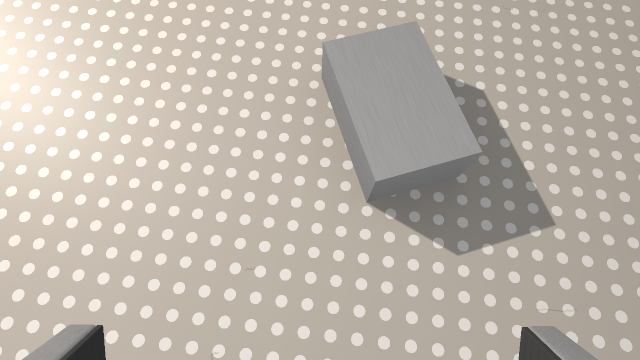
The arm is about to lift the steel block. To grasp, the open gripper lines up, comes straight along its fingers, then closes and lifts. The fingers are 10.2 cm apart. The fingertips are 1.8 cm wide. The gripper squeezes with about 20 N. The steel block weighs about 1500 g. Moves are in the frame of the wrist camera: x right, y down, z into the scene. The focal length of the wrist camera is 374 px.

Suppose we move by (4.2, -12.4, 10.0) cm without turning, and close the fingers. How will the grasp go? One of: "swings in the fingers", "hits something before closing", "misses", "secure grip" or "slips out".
misses
